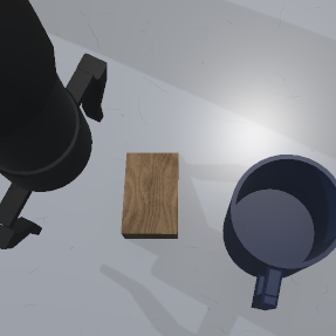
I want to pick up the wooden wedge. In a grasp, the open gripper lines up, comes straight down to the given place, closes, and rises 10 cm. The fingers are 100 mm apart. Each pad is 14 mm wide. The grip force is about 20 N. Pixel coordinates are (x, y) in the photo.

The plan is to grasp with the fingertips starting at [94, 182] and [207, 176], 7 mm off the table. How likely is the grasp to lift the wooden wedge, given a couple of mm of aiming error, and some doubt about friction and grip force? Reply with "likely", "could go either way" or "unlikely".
likely
